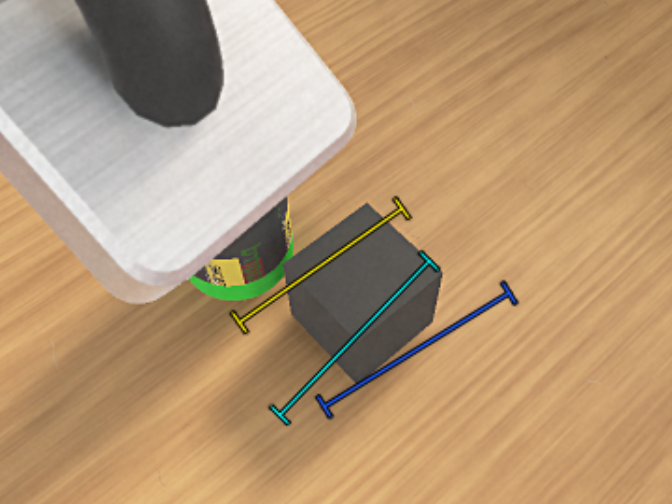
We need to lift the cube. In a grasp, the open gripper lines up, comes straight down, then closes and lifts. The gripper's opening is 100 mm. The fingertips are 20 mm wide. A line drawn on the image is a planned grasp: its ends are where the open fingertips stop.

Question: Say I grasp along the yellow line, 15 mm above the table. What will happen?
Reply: It's held firmly, and lifts cleanly.
